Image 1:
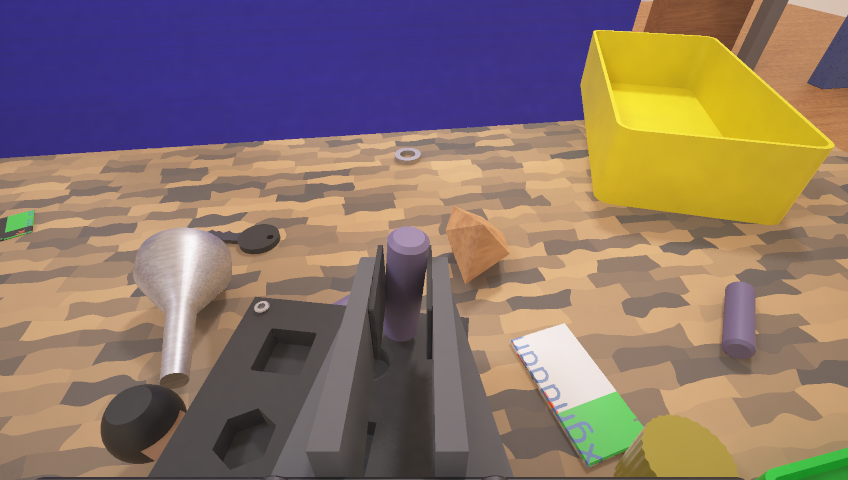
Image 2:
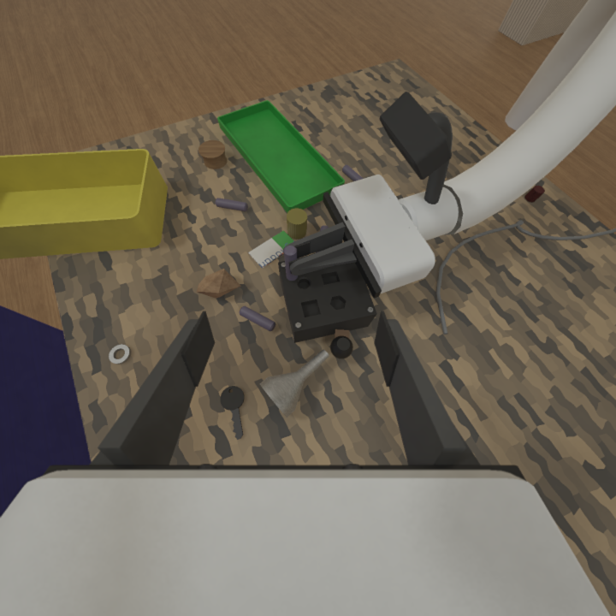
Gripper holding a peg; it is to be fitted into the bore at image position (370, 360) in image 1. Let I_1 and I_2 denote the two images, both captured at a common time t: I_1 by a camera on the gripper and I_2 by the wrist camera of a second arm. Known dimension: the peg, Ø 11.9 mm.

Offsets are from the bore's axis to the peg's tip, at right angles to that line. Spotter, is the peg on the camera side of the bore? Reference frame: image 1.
No
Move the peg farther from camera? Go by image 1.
No
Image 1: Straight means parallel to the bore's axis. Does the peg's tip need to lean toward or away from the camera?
It needs to lean toward the camera.
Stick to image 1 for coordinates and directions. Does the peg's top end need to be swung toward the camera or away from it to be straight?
The top end needs to be swung away from the camera.
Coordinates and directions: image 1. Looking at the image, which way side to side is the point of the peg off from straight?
Left
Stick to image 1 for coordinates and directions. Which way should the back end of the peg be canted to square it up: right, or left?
It should be canted left.
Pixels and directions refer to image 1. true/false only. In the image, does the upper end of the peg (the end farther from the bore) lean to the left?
false
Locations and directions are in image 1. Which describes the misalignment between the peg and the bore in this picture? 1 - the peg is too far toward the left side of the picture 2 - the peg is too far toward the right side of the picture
2
